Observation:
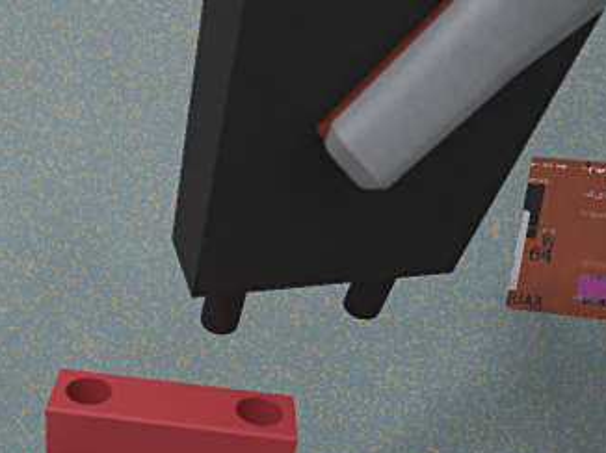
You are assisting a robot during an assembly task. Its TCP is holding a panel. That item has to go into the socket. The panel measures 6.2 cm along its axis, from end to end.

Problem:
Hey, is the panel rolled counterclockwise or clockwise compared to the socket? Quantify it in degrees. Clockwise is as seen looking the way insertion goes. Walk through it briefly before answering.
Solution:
Across its tip, its midline runs from [201, 325] to [376, 307]
Matched to the socket, that would run from [198, 302] to [383, 329]
So it's rolled about 19° counterclockwise
Answer: Counterclockwise, 19°

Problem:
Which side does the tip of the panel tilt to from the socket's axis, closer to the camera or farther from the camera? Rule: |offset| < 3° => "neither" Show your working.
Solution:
If it were straight, the panel would be seen about 63° from end-on
It's seen about 47° from end-on
Its rear end leans 63 - 47 = 16° closer to the camera, so its tip points farther from the camera
Answer: Farther

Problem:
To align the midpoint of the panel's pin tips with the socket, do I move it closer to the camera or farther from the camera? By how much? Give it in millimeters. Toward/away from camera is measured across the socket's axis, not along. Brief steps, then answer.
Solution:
Tip at [291, 315], socket at [173, 401]
Gap along the axis ≈ 4.0 mm
Pushed straight in, it lands at [286, 336]
Its miss has a component of 82.5 px farther from the camera
Scale that way ≈ 3.26 px/mm
Offset = 82.5 / 3.26 = 25.3 mm
Answer: Closer, 25.3 mm

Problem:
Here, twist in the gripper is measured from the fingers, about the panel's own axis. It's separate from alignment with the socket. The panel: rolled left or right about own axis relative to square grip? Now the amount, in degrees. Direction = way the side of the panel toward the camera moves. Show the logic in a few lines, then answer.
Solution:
Across its tip, its midline runs from [201, 325] to [376, 307]
Square in the fingers, that would run from [198, 302] to [383, 329]
So it's rolled about 19° right
Answer: Right, 19°
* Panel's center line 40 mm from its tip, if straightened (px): [351, 57]
